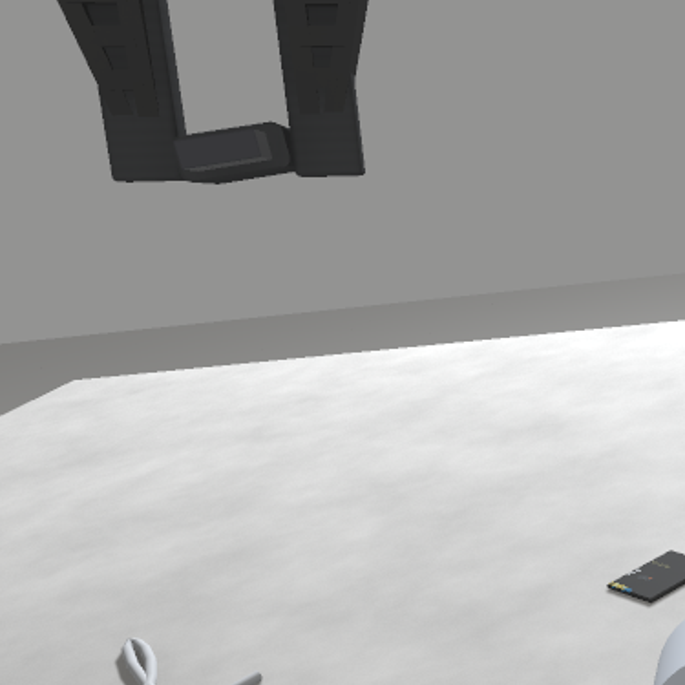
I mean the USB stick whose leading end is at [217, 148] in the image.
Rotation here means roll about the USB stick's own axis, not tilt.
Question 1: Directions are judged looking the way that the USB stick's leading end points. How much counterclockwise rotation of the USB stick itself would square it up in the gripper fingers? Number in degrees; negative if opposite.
+8.0
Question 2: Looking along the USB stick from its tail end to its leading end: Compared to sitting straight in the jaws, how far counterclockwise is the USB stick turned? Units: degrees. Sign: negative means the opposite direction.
-8.0
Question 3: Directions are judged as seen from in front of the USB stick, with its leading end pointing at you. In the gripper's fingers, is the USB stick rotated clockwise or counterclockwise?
Counterclockwise
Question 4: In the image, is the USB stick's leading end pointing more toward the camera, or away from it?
Toward
